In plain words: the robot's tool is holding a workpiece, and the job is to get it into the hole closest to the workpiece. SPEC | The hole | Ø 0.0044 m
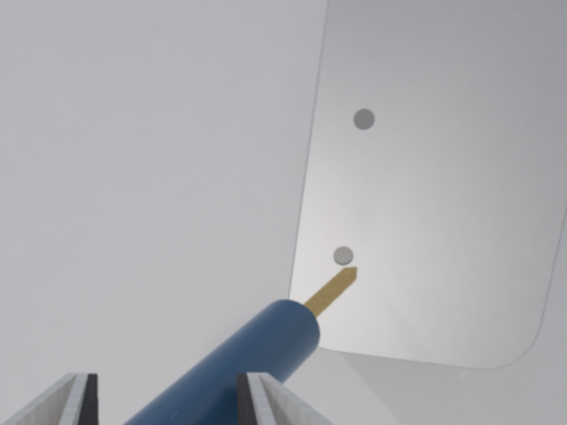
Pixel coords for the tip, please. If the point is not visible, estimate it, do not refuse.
x=356, y=268
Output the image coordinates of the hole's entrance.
x=343, y=255
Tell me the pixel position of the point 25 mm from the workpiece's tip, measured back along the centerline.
x=316, y=305
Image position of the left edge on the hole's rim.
x=333, y=258
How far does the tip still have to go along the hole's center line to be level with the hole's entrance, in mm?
5 mm
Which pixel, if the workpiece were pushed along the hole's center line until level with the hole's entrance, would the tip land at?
x=354, y=261
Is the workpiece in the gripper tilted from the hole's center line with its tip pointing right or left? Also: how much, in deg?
21 degrees right
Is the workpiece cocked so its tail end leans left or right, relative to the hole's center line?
Left
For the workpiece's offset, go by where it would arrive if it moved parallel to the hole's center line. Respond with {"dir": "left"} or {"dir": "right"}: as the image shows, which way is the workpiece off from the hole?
{"dir": "right"}
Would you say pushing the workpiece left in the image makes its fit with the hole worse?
No
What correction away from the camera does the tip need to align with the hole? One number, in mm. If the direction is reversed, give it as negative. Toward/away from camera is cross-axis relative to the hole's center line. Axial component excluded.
-2
